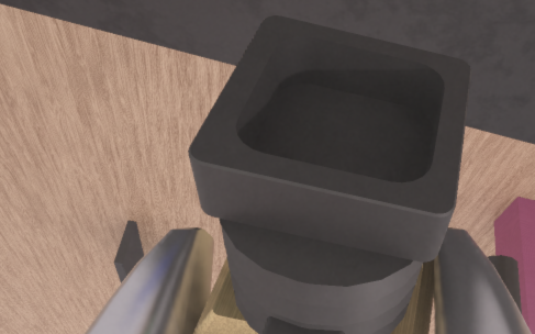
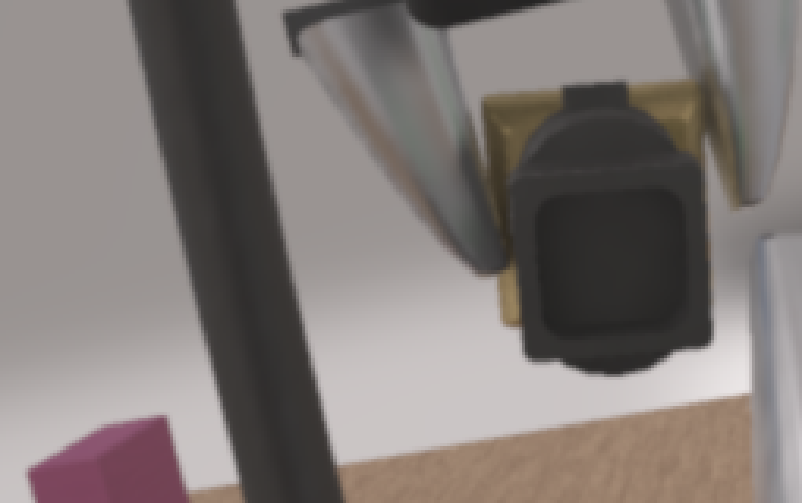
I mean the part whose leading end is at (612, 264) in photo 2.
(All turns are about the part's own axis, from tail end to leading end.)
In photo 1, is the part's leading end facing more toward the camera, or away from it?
Toward
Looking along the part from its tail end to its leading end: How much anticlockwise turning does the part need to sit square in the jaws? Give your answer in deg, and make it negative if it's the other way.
-8
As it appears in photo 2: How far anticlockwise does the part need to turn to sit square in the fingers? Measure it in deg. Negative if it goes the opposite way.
8
